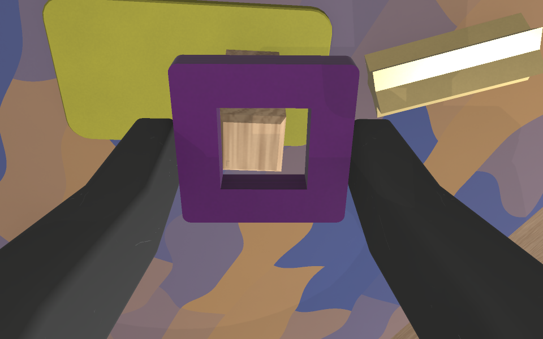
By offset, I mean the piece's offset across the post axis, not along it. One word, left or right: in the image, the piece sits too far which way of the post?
right
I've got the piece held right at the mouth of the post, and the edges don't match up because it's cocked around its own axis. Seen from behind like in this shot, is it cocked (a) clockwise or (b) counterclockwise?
b
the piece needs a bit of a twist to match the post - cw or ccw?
cw
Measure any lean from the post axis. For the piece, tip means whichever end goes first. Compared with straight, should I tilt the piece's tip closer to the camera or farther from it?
Closer to the camera.
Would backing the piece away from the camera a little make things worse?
No
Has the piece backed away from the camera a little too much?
No
